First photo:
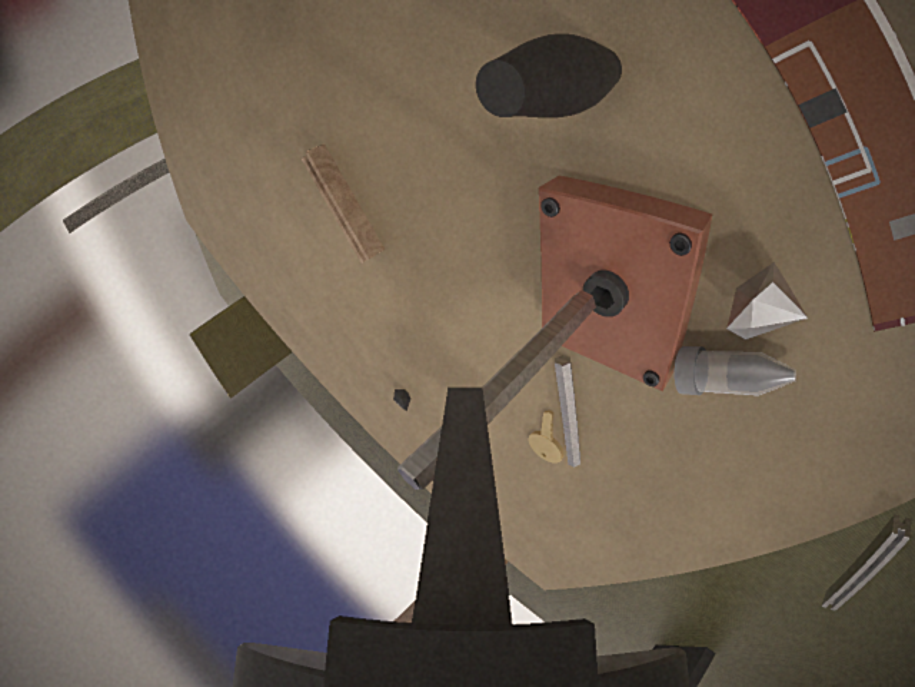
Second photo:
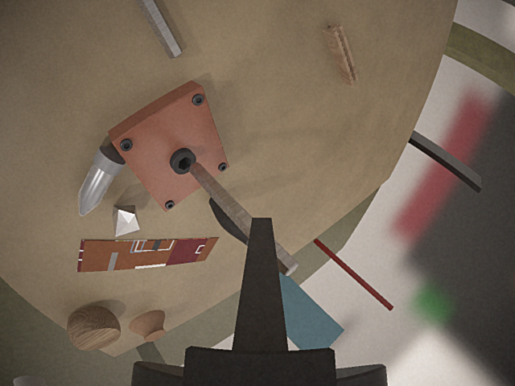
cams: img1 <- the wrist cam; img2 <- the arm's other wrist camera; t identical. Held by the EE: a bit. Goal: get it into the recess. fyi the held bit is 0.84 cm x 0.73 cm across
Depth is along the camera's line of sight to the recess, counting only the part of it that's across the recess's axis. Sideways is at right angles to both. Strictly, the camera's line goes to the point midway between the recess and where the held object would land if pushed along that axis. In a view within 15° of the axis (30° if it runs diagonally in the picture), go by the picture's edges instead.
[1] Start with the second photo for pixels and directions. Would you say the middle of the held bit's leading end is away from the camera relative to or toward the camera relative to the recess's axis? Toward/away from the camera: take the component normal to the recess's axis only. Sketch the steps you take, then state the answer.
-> The second photo: tip at x=194, y=167, recess at x=184, y=163
The first photo: tip at x=585, y=300, recess at x=602, y=297
Let g be the gap along the axis, d the offset away from the second photo's camera, and s the offset to the right in the second photo
s ≈ 2.8 mm
In the second photo it looks 5.6 mm out along the axis: 0.66 g + 0.75 d - 0.01 s = 5.6
In the first photo it looks 4.3 mm out along the axis: 0.67 g - 0.58 d + 0.46 s = 4.3
Solving: g = 6.2 mm, d = 2.0 mm
Final answer: away

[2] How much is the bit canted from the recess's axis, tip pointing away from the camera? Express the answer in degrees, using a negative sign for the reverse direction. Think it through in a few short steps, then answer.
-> If it were straight, the bit would be seen about 44° from end-on
It's seen about 44° from end-on
Its rear end leans 44 - 44 = 0°
Final answer: 0
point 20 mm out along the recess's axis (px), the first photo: x=572, y=330
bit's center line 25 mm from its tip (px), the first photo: x=544, y=344
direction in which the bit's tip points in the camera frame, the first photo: [0.66, -0.56, 0.51]
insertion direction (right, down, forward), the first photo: [0.66, -0.56, 0.51]
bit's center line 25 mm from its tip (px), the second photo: x=217, y=192
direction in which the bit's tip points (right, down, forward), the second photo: [-0.63, -0.57, 0.53]
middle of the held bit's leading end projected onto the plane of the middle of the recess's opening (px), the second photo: x=190, y=162
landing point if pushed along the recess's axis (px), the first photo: x=594, y=291

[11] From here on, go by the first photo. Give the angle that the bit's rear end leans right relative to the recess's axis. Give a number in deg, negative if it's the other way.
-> 0
